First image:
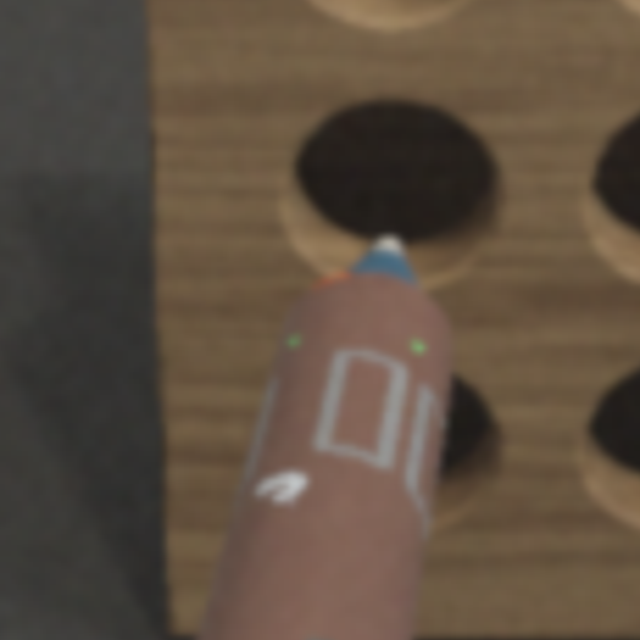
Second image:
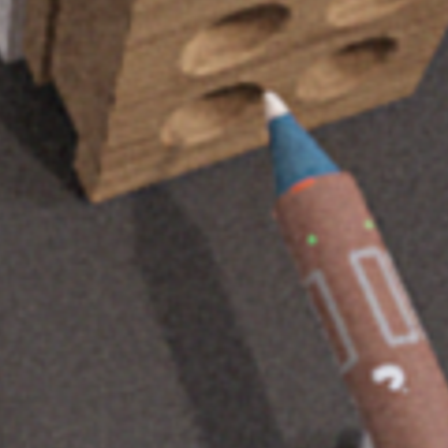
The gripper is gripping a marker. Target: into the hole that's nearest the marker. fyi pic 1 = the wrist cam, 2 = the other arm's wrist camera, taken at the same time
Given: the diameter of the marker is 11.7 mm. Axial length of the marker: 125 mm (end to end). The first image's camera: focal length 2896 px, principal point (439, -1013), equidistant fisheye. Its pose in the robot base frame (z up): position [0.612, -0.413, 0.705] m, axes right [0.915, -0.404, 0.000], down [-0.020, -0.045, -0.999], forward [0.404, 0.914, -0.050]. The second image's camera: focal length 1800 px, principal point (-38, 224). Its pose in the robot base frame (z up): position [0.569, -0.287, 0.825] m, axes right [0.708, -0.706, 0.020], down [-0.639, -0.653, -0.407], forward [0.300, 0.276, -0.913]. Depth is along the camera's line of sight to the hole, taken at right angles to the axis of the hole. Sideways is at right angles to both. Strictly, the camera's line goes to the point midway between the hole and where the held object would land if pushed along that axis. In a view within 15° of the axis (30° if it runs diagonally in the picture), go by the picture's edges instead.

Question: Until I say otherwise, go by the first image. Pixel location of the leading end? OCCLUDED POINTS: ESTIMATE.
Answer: (388, 245)

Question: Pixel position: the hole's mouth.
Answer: (391, 198)

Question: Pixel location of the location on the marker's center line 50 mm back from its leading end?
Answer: (313, 604)

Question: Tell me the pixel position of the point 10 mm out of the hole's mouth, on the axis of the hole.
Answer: (389, 258)

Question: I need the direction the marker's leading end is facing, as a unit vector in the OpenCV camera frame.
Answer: [0.07, -0.01, 1.00]

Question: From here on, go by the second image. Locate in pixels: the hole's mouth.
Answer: (236, 39)

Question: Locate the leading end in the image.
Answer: (267, 94)

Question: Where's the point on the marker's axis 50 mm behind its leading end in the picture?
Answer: (411, 419)

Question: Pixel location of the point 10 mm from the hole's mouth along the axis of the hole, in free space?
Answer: (265, 97)

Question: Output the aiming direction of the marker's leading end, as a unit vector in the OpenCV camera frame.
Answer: [-0.29, -0.86, 0.42]

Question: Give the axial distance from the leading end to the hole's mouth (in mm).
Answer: 10.2 mm

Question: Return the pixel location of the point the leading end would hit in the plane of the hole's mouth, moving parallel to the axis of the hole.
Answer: (237, 34)

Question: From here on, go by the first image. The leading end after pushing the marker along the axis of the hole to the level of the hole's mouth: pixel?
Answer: (391, 183)

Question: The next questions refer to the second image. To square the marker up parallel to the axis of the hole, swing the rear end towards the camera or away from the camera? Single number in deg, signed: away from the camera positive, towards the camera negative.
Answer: +4

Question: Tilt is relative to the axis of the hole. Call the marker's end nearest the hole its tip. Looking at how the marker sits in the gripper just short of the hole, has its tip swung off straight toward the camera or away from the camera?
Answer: Its tip has swung 4° away from the camera.

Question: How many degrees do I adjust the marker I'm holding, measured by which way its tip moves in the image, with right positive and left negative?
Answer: -3°

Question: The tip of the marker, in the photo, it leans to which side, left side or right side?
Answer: right

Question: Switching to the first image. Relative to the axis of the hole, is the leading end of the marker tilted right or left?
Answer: Right
